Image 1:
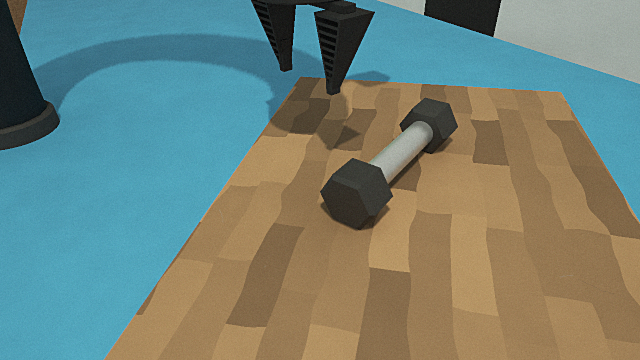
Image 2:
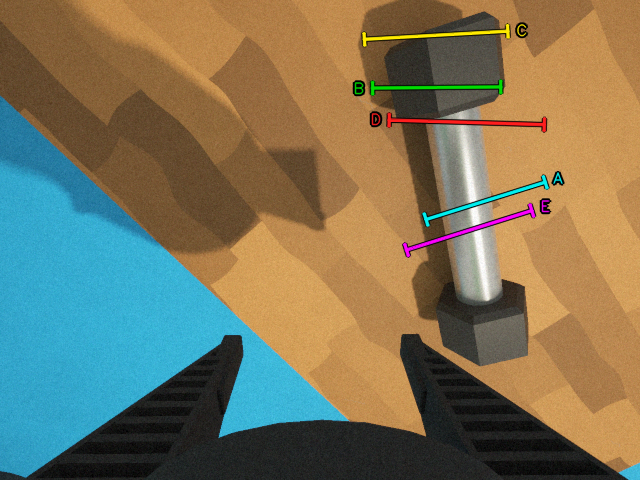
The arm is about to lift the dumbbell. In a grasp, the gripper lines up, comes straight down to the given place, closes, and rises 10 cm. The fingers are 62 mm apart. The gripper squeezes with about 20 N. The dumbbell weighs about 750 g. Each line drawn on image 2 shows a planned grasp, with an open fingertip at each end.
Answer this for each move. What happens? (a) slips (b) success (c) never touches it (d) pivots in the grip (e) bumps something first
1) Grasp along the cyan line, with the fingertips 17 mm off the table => b
